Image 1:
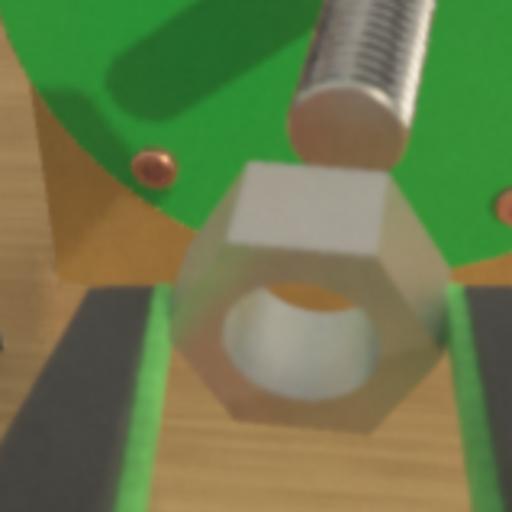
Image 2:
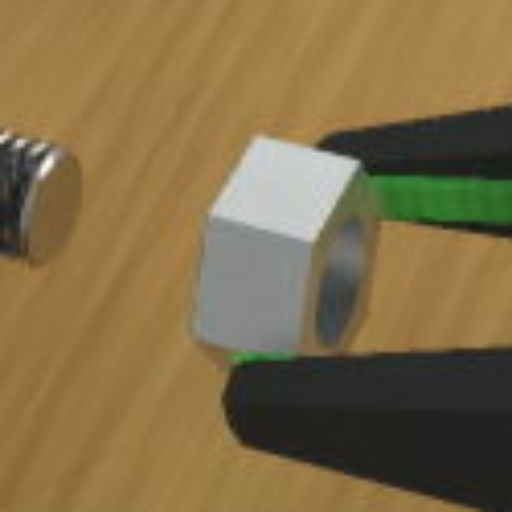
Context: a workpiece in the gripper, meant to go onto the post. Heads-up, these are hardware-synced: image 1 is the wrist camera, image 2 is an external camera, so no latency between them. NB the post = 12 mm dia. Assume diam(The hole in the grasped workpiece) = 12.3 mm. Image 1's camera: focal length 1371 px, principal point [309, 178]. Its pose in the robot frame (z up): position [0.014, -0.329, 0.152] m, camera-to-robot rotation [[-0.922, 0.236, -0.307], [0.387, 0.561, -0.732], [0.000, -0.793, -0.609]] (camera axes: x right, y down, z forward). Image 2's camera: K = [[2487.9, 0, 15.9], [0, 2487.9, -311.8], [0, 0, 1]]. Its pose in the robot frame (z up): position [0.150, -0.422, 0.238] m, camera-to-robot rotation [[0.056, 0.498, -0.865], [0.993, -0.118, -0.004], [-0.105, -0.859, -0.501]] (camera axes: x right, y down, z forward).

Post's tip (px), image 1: [346, 135]
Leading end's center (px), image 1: [318, 257]
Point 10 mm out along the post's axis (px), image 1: [329, 200]
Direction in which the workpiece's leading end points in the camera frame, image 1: [0.14, -0.60, 0.79]
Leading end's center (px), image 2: [236, 253]
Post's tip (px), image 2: [55, 208]
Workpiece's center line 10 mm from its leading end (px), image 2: [339, 281]
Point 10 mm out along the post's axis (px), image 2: [149, 237]
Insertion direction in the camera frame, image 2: [-0.87, -0.17, 0.47]
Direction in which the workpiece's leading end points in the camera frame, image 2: [-0.88, -0.15, 0.44]
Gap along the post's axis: 18.7 mm
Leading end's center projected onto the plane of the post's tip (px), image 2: [57, 198]
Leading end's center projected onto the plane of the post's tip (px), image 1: [351, 128]
